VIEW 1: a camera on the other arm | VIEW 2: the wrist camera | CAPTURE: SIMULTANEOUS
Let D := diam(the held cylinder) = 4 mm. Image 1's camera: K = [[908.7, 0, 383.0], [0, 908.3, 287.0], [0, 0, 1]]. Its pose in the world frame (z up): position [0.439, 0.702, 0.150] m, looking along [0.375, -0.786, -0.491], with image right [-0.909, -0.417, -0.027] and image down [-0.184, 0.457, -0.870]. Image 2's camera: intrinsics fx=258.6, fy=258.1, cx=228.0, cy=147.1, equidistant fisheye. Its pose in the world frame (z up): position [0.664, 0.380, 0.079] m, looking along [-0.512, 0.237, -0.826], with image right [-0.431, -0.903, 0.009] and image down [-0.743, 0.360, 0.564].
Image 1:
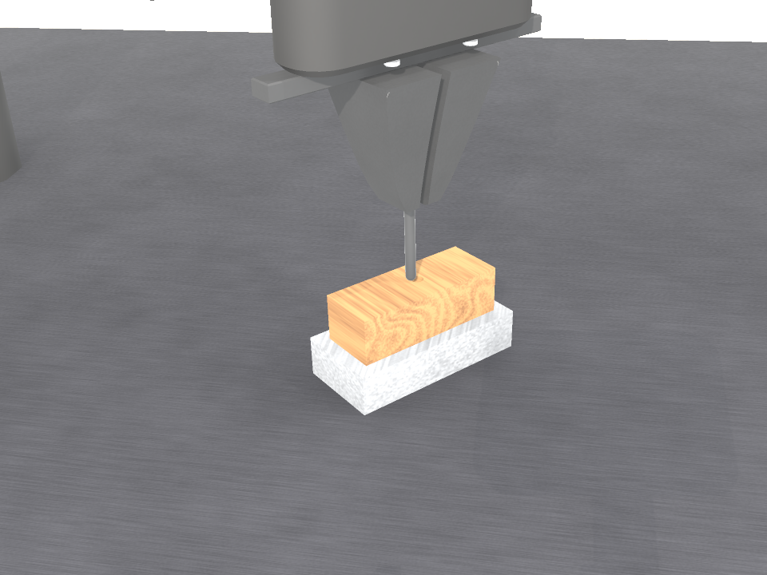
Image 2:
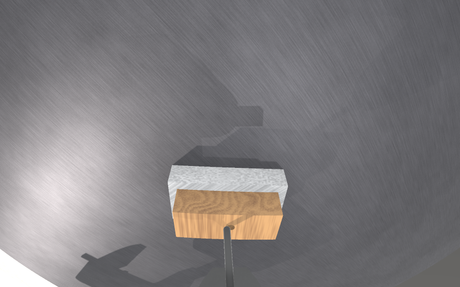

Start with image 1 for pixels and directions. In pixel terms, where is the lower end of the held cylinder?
(410, 280)
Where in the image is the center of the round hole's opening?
(417, 279)
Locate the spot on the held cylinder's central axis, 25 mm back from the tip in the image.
(409, 217)
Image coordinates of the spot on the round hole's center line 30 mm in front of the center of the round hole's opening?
(416, 205)
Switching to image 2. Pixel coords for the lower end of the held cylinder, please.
(226, 227)
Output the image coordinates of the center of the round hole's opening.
(230, 227)
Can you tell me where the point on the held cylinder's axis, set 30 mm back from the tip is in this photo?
(229, 271)
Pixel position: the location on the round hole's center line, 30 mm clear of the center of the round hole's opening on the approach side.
(231, 273)
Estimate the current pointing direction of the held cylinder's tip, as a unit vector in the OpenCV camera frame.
[-0.05, -0.52, 0.85]
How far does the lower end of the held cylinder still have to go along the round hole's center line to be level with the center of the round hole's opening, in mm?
0.2 mm
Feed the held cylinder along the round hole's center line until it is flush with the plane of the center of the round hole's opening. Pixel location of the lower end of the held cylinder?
(226, 226)
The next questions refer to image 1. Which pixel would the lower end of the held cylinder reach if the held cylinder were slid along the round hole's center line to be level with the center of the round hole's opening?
(410, 280)
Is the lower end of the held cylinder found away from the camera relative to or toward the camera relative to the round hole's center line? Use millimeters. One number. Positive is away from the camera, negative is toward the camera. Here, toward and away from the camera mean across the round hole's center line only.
-0.9
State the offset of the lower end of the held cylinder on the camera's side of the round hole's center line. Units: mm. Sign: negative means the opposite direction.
0.9
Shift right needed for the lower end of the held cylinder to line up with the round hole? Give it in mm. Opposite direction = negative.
2.3
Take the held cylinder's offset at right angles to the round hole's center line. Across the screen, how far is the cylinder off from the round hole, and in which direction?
2.3 mm to the left
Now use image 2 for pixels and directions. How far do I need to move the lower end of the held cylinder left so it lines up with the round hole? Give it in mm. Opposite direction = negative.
-2.3
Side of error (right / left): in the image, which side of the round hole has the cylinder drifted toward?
Left
